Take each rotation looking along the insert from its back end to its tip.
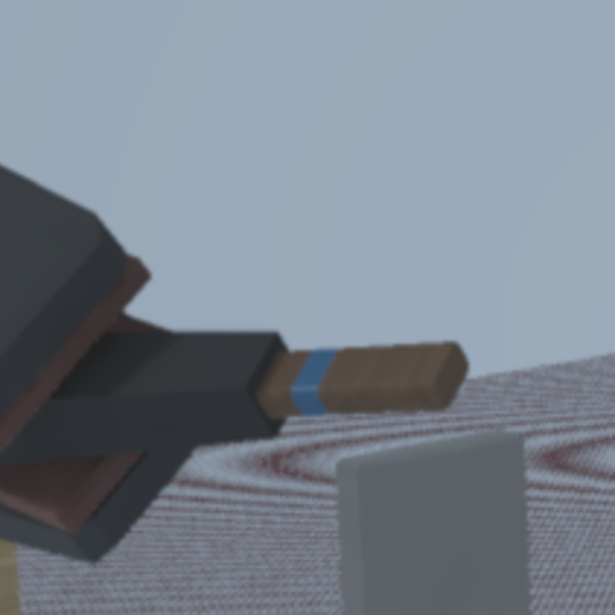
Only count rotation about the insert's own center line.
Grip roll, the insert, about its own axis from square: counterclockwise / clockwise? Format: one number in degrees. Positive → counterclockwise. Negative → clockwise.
+7
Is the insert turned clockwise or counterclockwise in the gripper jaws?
counterclockwise
